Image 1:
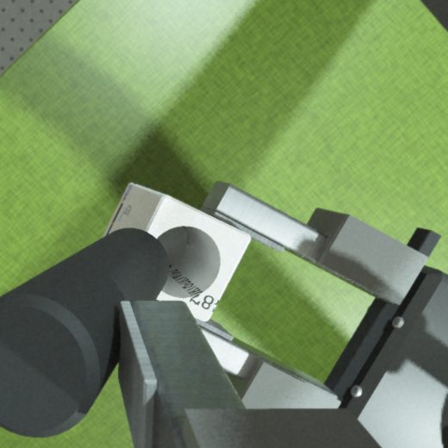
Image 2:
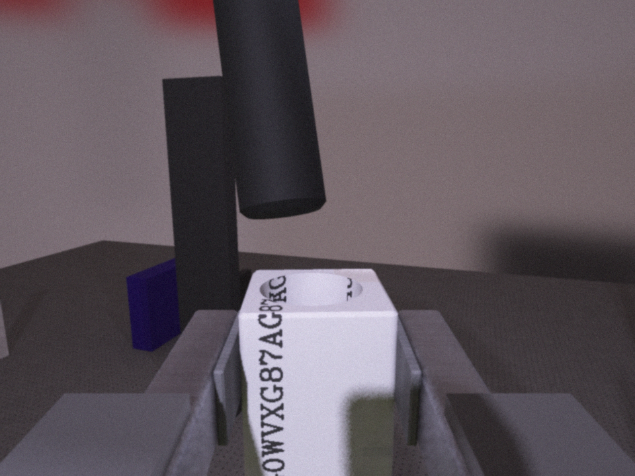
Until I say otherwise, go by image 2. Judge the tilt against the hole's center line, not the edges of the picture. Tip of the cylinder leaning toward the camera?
Yes
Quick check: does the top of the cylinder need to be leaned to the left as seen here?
No.
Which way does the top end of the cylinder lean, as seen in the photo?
Left
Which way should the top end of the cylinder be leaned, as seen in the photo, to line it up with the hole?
Right
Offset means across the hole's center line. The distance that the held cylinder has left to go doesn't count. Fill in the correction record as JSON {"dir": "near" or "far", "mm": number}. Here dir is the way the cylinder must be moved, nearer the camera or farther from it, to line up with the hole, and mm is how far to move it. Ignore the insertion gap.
{"dir": "near", "mm": 23}
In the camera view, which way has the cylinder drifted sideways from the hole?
To the left
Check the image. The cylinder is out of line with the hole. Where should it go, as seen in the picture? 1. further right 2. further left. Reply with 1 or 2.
1
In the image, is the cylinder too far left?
Yes
